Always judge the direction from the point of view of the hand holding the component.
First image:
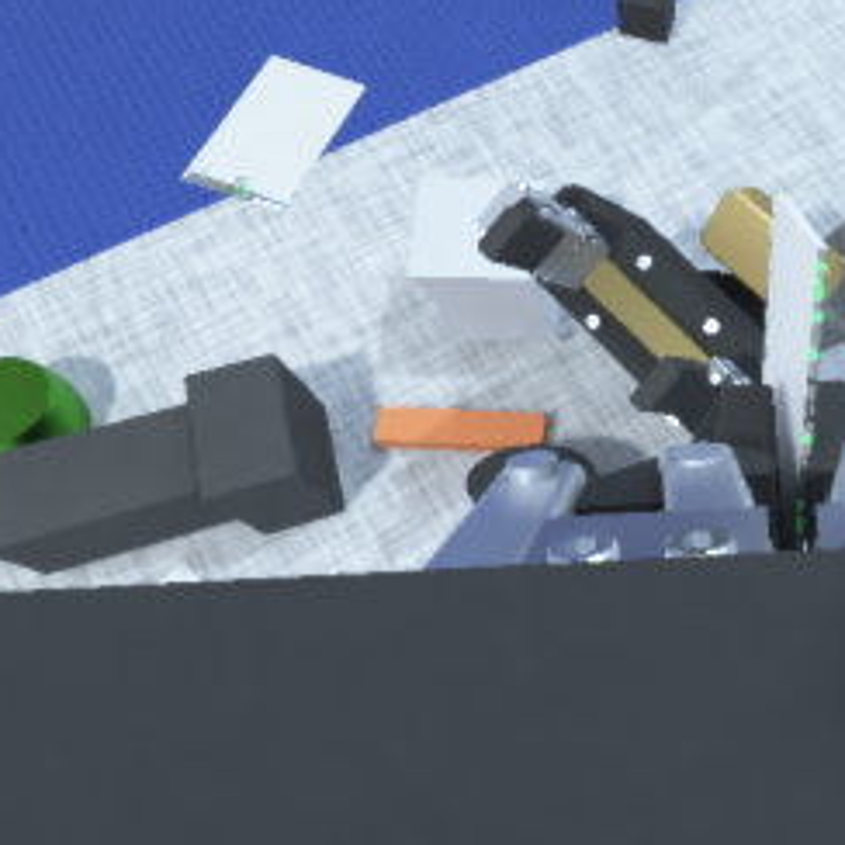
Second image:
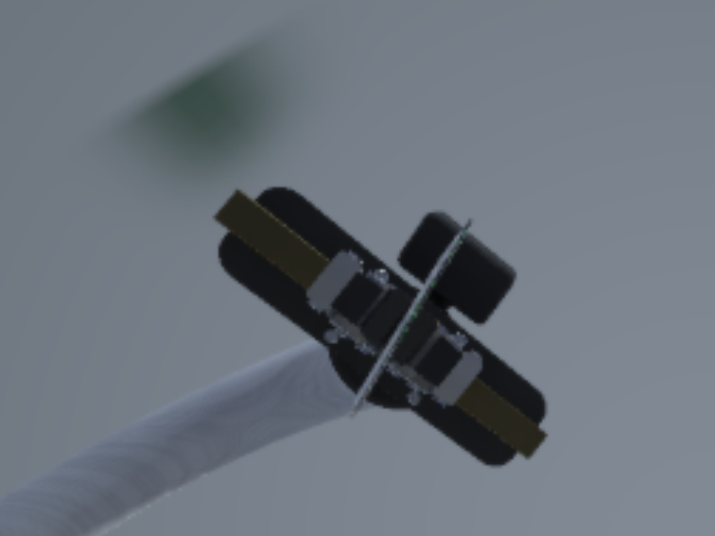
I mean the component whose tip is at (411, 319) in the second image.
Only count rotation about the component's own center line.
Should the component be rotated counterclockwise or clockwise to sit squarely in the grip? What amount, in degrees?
Counterclockwise, 7°

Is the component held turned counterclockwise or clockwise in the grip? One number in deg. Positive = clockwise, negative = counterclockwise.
7

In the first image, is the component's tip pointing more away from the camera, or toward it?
Away
